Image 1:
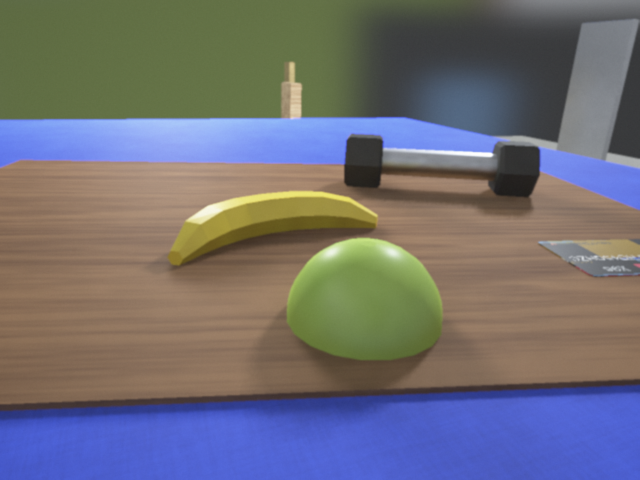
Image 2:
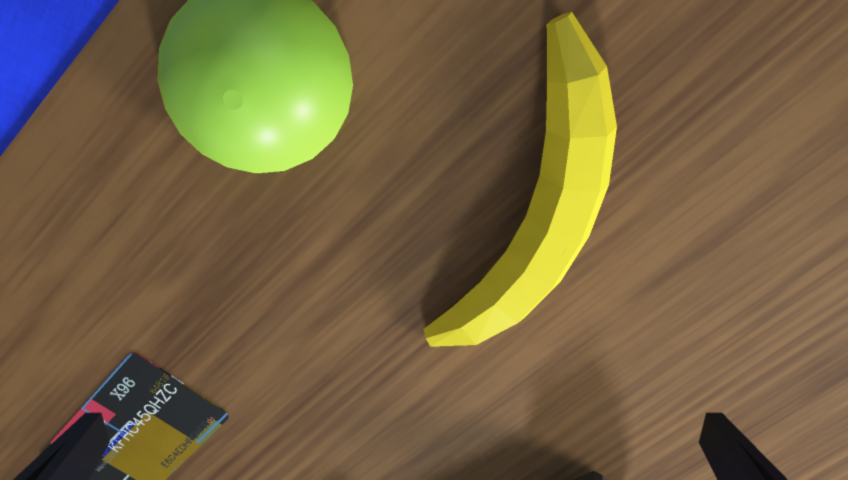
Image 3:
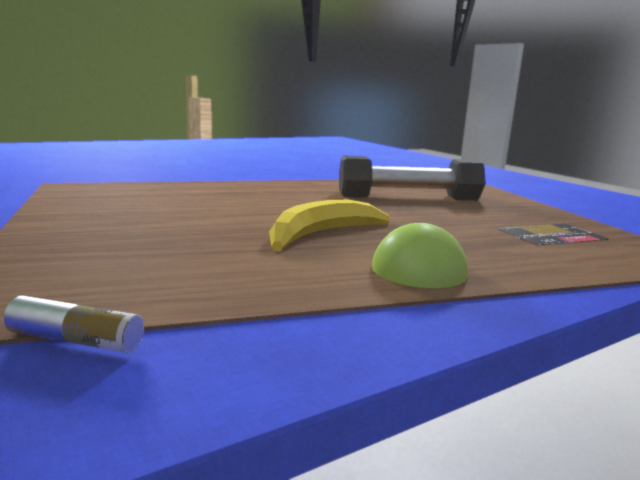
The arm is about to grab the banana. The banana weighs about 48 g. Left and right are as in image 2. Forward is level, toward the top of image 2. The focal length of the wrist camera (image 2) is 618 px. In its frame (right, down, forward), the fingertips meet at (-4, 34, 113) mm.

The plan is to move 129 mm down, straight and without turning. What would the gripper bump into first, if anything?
The banana

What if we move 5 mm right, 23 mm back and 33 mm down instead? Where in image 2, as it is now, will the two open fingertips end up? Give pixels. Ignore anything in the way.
(207, 406) and (648, 406)

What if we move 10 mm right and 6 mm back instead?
(168, 451) and (752, 451)

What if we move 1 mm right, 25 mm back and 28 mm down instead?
(187, 428) and (640, 428)

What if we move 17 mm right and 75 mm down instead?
(283, 248) and (656, 248)

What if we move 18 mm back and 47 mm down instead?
(203, 355) and (616, 355)

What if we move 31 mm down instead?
(169, 331) and (646, 331)

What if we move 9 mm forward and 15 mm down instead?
(131, 337) and (679, 338)
